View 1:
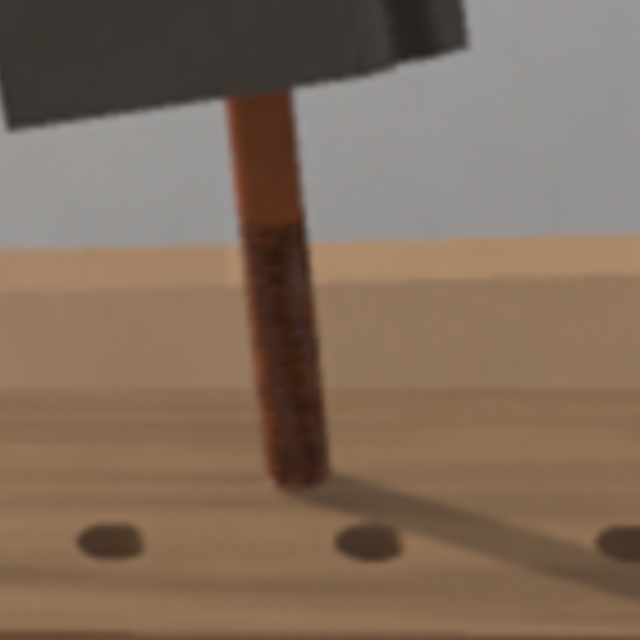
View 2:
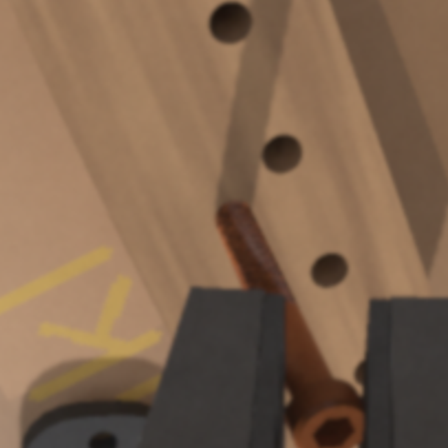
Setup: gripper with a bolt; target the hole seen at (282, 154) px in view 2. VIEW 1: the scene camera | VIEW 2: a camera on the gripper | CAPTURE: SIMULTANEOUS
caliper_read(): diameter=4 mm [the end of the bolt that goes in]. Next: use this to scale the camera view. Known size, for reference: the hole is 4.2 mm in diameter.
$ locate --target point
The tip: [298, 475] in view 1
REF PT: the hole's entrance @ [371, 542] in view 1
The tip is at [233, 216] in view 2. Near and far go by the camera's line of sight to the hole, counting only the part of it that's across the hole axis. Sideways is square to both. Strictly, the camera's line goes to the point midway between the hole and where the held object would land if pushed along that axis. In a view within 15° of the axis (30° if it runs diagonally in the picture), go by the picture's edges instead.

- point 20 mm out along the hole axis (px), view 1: [382, 227]
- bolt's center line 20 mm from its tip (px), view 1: [266, 165]
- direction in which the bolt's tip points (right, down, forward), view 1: [0.15, 0.89, 0.43]
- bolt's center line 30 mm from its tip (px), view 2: [325, 416]
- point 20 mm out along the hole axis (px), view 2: [344, 245]
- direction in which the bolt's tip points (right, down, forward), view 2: [-0.35, -0.41, 0.84]
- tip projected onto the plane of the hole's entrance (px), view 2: [232, 214]
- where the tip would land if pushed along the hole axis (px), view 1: [298, 480]
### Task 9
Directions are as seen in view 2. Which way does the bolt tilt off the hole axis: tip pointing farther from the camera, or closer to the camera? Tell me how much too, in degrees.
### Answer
closer, 6.1 degrees
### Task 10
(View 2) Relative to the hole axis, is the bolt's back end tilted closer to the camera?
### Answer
no
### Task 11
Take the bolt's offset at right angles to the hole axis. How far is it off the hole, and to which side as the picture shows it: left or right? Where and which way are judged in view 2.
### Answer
7.3 mm to the left
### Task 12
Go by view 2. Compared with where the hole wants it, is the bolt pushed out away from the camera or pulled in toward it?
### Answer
Pushed out
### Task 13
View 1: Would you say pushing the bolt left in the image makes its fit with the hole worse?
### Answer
Yes
